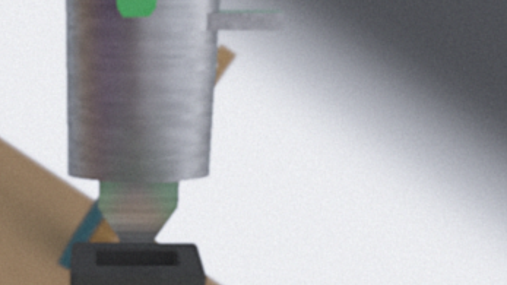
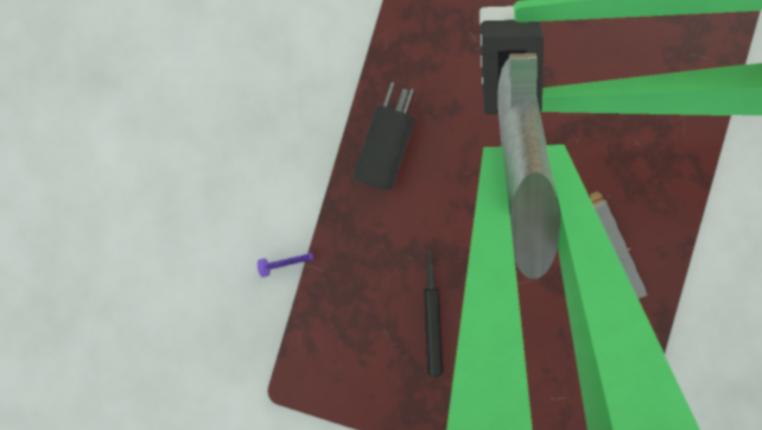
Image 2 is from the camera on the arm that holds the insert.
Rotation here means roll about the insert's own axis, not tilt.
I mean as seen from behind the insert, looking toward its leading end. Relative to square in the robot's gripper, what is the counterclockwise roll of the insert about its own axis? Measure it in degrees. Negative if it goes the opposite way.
0
